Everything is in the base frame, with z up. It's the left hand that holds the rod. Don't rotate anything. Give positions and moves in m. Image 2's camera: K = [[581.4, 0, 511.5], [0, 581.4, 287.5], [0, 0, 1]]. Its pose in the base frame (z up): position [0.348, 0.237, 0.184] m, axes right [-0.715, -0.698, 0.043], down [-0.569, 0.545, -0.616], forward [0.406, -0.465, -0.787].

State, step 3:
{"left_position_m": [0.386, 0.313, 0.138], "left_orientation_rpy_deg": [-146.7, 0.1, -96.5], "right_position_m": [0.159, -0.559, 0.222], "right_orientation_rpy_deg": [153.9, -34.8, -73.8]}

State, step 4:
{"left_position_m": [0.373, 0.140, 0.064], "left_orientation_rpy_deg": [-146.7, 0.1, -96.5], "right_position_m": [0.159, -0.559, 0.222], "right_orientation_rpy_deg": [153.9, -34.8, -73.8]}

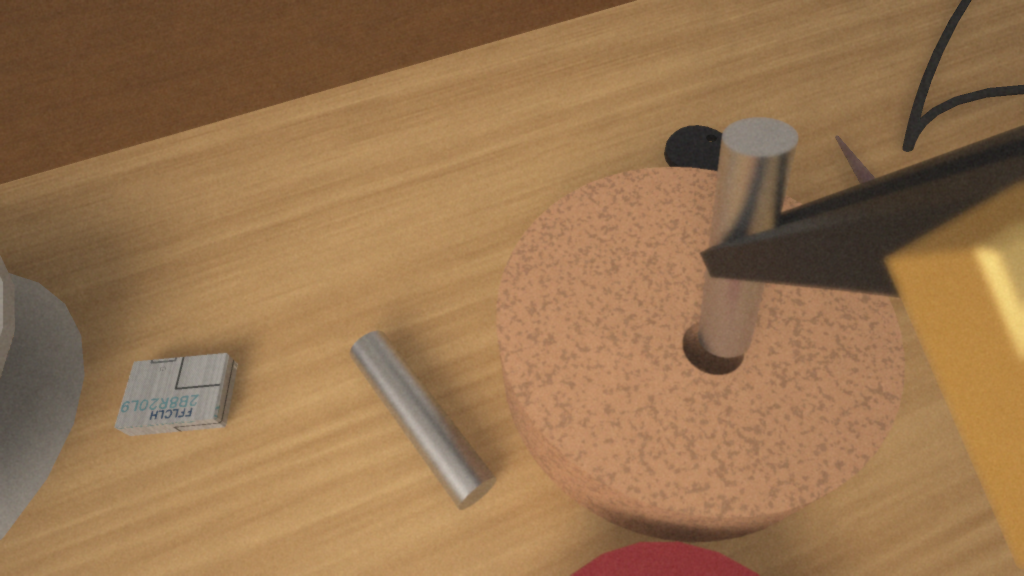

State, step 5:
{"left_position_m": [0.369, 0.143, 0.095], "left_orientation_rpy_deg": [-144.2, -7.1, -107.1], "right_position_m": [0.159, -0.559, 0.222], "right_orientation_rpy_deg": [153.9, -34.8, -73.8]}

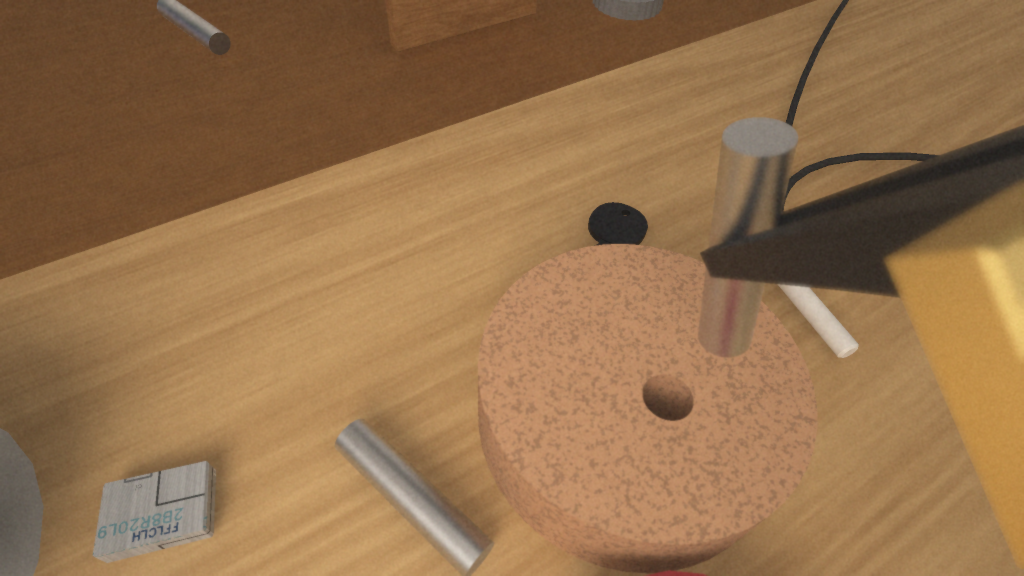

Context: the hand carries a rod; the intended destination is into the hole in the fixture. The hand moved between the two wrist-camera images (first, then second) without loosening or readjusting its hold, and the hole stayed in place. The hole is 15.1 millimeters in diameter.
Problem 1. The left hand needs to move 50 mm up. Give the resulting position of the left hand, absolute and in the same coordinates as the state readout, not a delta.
[0.369, 0.143, 0.145]

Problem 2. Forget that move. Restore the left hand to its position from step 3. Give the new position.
[0.386, 0.313, 0.138]
